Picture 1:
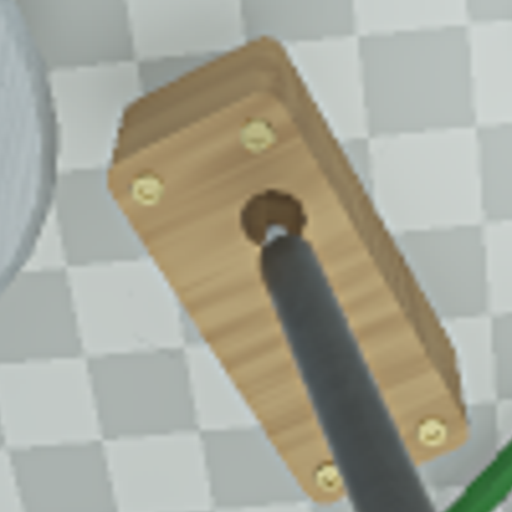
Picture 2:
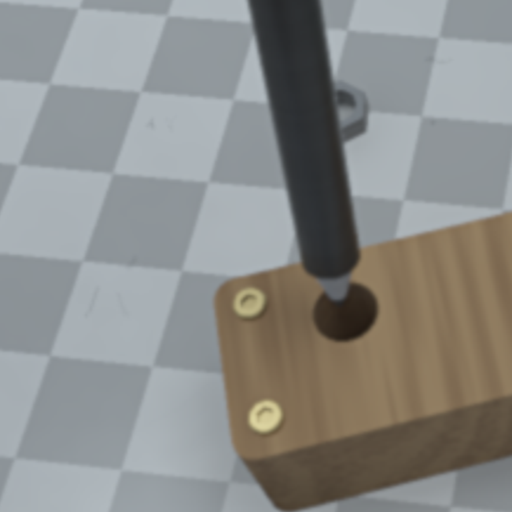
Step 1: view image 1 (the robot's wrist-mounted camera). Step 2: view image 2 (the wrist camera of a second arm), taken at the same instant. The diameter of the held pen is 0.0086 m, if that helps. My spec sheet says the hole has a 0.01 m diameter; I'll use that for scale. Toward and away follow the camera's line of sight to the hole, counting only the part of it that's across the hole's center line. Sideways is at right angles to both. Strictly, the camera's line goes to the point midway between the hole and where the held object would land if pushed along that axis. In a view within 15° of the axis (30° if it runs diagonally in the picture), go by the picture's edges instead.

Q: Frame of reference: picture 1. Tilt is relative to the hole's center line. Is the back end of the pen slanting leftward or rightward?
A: It slants rightward.

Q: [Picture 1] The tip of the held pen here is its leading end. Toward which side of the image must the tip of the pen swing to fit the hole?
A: Right

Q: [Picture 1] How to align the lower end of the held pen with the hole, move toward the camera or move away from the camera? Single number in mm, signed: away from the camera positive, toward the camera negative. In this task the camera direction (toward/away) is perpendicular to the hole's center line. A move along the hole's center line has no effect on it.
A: 0.4
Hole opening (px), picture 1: [273, 220]
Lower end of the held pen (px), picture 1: [271, 225]
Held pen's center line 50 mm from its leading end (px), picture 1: [347, 402]
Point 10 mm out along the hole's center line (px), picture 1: [272, 250]
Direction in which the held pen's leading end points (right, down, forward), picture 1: [-0.21, -0.44, 0.87]
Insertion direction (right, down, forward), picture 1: [-0.02, -0.44, 0.90]
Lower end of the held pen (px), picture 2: [339, 304]
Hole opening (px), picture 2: [345, 311]
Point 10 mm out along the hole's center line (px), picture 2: [333, 281]
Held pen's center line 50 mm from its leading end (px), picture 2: [295, 61]
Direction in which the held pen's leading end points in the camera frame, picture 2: [-0.02, 0.68, 0.73]
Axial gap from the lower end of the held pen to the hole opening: 2.7 mm
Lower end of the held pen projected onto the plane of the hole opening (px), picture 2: [342, 312]
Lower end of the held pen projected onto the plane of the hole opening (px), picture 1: [272, 217]
